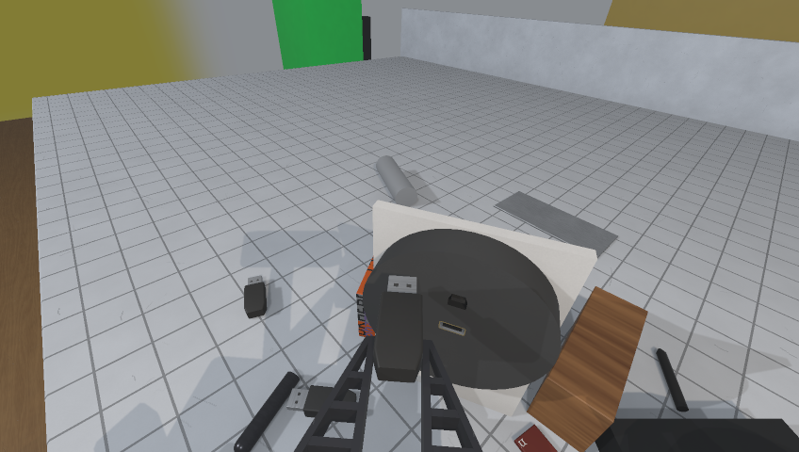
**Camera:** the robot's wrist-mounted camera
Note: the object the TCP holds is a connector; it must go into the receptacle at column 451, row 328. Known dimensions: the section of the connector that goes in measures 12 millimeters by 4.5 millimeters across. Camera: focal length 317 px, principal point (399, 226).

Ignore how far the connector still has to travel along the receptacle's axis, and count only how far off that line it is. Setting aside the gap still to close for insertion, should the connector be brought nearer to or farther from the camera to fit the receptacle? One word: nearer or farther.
farther
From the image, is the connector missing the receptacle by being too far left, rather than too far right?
Yes
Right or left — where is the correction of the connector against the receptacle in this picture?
Right
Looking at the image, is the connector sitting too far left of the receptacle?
Yes
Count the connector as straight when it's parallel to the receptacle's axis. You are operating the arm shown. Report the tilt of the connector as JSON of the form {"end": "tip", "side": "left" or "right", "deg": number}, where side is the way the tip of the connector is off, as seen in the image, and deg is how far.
{"end": "tip", "side": "left", "deg": 16.8}
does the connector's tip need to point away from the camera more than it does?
no
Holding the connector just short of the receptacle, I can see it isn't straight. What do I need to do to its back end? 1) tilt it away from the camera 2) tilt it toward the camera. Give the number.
1
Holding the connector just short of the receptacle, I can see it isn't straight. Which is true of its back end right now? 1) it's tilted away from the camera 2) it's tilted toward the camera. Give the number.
2
